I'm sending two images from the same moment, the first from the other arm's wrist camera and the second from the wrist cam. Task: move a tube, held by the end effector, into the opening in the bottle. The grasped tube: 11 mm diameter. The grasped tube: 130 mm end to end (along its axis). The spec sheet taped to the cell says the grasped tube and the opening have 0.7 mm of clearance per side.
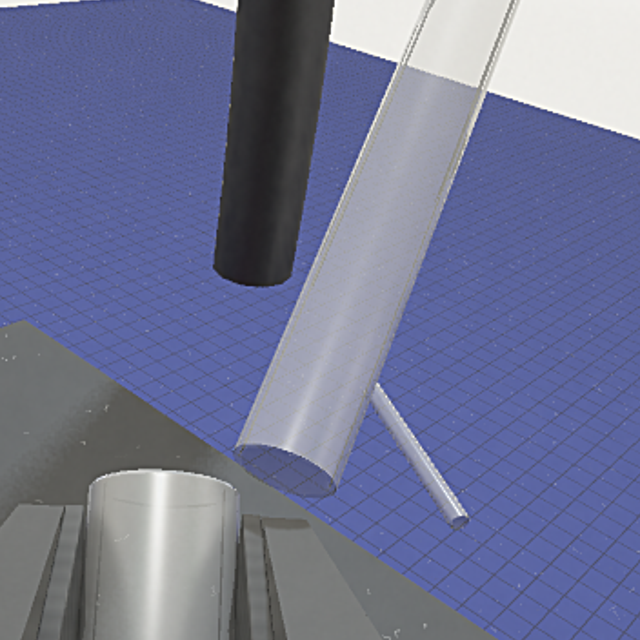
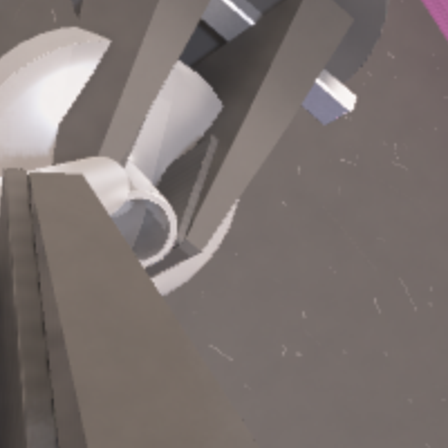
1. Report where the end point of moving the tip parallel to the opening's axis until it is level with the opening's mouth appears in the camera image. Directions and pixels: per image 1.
[283, 491]

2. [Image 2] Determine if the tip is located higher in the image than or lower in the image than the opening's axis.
higher

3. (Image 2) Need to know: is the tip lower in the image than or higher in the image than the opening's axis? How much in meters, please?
higher, 0.009 m

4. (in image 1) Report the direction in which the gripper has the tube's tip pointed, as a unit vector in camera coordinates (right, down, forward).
[-0.38, 0.87, -0.30]

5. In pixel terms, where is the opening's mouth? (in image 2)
[137, 230]

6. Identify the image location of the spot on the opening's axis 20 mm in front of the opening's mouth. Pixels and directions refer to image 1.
[174, 310]

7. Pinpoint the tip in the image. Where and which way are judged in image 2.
[98, 186]

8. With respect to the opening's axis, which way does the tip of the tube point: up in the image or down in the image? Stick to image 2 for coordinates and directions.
down

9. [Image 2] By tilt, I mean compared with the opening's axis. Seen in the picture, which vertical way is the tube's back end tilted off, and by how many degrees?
Up, 11°

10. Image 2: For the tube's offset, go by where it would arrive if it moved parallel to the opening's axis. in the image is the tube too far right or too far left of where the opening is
too far left

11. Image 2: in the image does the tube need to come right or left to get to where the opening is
right

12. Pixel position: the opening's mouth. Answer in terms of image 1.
[164, 490]

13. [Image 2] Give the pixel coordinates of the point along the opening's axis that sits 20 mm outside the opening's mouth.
[161, 264]

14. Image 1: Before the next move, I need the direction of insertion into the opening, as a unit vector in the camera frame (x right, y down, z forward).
[-0.04, 0.96, -0.26]

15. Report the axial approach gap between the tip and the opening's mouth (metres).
0.002 m

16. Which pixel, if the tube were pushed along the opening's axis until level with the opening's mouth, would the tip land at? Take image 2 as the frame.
[97, 183]

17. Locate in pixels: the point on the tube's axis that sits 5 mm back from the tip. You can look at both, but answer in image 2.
[95, 187]

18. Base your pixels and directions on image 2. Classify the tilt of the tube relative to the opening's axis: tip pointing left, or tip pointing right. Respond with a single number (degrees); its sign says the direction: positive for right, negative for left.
17

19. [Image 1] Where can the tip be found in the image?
[284, 472]

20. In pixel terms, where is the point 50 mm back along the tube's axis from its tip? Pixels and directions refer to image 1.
[432, 102]

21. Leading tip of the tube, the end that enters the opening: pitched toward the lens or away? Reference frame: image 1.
Toward the lens

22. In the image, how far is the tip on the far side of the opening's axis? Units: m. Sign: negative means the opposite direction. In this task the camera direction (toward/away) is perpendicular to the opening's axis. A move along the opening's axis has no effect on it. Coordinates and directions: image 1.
-0.001

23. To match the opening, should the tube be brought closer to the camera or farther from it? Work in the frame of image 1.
Farther
